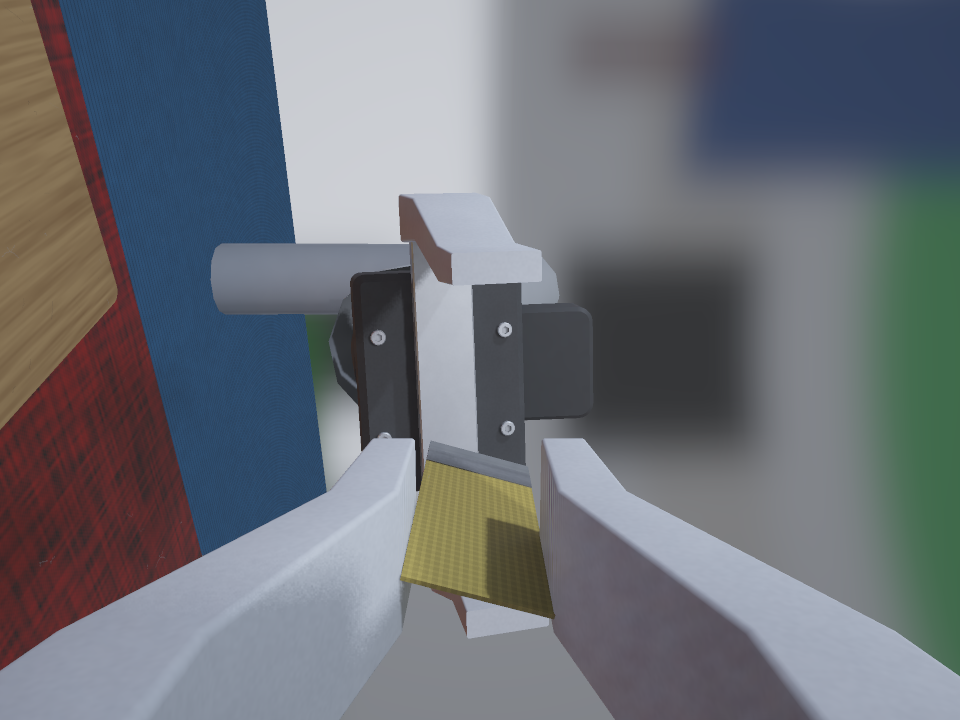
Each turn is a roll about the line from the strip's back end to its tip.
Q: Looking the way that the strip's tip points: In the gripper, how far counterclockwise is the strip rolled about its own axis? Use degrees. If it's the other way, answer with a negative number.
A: -16
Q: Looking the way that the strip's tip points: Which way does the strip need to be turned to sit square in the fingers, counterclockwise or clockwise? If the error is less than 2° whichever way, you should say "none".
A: counterclockwise
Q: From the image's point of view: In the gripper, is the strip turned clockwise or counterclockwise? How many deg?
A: clockwise, 16°
